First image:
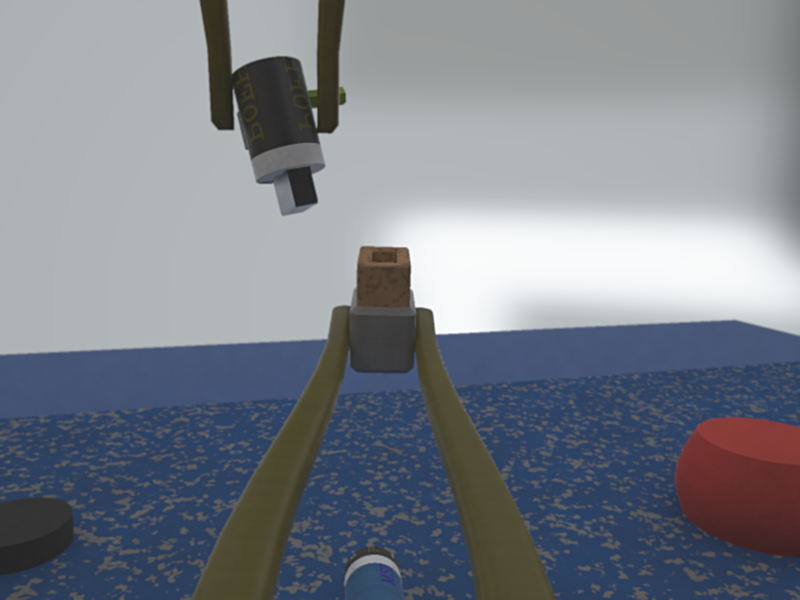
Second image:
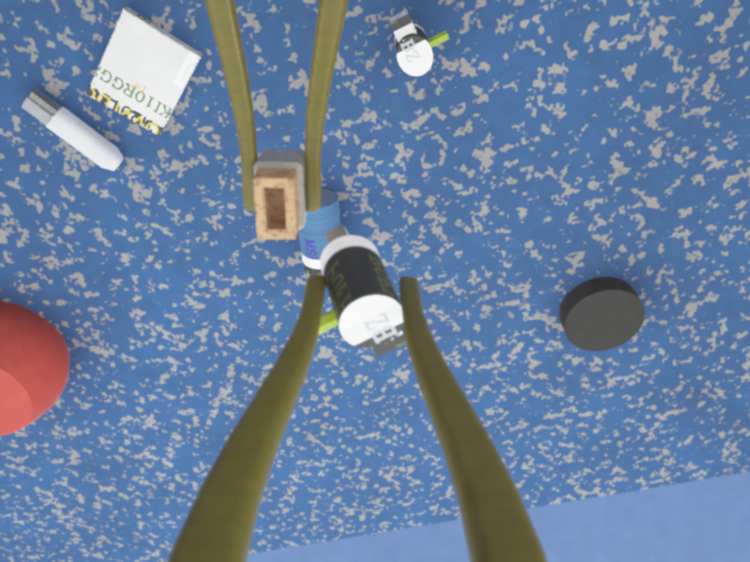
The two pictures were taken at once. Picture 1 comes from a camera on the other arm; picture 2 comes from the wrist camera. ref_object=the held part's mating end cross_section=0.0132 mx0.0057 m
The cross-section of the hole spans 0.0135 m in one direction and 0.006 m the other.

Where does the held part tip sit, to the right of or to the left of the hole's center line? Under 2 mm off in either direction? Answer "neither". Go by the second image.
Right

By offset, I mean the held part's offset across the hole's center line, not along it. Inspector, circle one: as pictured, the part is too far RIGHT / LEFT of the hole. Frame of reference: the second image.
Right

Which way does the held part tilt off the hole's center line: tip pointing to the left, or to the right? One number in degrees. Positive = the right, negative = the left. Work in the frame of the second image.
-17.5

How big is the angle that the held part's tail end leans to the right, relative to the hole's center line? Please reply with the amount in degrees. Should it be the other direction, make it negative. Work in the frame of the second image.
17.5

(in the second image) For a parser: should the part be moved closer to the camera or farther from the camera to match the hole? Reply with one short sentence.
It should be moved closer to the camera.

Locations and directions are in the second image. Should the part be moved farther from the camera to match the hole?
No

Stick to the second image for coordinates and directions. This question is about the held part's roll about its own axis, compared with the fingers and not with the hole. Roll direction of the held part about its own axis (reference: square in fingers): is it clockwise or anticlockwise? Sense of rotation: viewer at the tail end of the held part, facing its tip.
Anticlockwise

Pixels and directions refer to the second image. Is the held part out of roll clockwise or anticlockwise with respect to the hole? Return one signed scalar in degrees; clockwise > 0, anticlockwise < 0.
-25.2

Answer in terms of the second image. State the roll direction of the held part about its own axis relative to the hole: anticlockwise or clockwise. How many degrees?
25.2° anticlockwise

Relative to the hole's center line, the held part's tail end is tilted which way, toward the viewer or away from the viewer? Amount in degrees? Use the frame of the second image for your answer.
10.5° away
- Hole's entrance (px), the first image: x=384, y=255
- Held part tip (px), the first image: x=299, y=209
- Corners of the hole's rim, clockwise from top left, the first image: x=372, y=248, x=396, y=249, x=397, y=262, x=371, y=261
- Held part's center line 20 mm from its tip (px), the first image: x=279, y=128
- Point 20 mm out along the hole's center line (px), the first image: x=386, y=169
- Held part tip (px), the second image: x=343, y=243
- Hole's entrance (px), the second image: x=275, y=209
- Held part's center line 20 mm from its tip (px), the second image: x=359, y=287
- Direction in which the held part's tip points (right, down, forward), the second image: [-0.26, -0.65, 0.71]
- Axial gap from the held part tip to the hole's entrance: 9 mm
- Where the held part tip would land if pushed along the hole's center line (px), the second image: x=344, y=230
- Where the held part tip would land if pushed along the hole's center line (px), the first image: x=300, y=246
